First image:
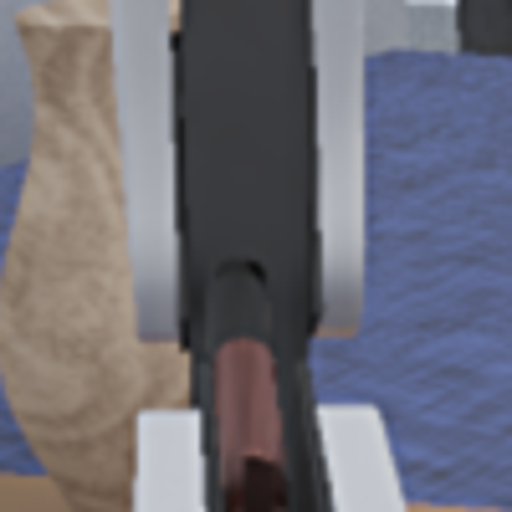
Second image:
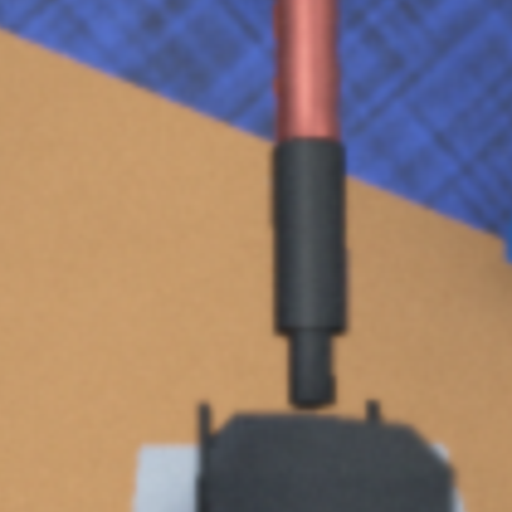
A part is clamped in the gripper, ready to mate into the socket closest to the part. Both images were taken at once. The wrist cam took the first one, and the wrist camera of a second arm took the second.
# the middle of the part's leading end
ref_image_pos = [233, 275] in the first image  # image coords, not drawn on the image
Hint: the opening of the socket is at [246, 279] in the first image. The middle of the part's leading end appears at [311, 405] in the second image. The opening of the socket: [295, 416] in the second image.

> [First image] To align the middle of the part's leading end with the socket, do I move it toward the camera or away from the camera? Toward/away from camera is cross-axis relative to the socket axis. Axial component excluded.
Away
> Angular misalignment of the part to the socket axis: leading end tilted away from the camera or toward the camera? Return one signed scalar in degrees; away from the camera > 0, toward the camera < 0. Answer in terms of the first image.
-8
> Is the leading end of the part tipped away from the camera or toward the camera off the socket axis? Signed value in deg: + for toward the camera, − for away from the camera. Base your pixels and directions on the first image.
8
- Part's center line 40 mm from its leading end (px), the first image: [254, 483]
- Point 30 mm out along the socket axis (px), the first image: [263, 381]
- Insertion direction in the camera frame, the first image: [-0.03, -0.39, 0.92]
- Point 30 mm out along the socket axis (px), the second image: [292, 37]
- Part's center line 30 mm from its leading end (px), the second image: [306, 40]
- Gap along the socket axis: 1 mm
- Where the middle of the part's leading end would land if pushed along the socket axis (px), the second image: [312, 416]
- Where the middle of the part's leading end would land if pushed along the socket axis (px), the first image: [233, 272]
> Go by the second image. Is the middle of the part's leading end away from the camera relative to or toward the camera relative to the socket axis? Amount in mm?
Toward, 1 mm
